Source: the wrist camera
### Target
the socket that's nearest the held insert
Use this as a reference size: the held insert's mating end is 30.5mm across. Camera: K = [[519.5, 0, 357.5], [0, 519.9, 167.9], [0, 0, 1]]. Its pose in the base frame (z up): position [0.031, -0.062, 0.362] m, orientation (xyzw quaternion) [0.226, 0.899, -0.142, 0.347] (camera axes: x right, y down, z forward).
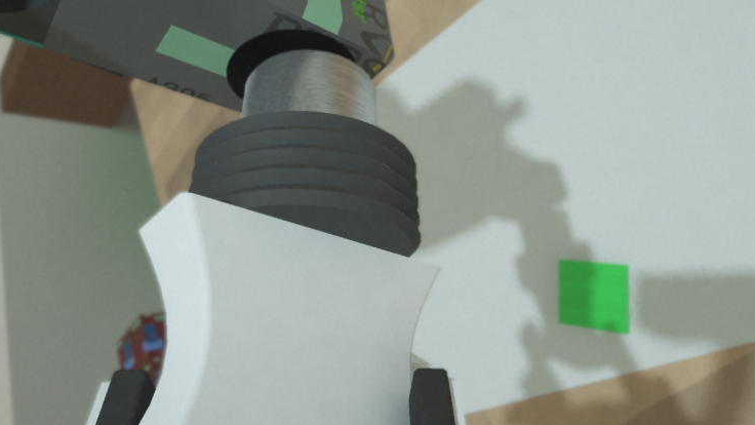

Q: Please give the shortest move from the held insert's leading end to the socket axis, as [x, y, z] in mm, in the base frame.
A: [3.1, -0.8, 2.8]
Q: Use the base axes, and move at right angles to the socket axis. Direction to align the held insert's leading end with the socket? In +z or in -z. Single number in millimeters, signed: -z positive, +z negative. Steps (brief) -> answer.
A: Move right ≈ -4.2 mm, along [-0.63, 0.21, -0.75]
Move away from the camera ≈ 0.5 mm, along [0.77, 0.05, -0.64]
z: -4.2 × -0.75 + 0.5 × -0.64 = 2.8 mm
Answer: -2.8
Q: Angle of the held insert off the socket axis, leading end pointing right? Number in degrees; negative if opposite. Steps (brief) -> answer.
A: Leading end at (311, 92)
50 mm back along its center line: (300, 304)
If it were straight, that would be at (328, 303)
The difference has a component of 27.7 px left
At about 5.35 px/mm, that's 27.7 / 5.35 = 5.2 mm
Its rear end leans asin(5.2 / 50) = 6° that way, so its leading end points right
Answer: +6
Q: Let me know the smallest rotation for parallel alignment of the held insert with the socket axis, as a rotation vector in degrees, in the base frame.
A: [-5, 0, 4]
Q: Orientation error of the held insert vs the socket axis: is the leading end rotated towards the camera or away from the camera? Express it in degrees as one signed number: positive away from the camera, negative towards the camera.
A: 0
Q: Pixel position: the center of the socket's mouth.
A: (292, 76)
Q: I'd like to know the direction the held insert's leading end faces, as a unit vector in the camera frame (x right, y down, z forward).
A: [0.00, -0.87, 0.50]
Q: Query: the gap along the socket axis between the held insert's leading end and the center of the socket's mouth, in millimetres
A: 5.6
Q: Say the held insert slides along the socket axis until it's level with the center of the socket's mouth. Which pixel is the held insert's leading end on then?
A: (310, 73)
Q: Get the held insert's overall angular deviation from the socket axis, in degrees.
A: 6
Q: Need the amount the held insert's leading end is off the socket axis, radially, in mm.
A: 4.2
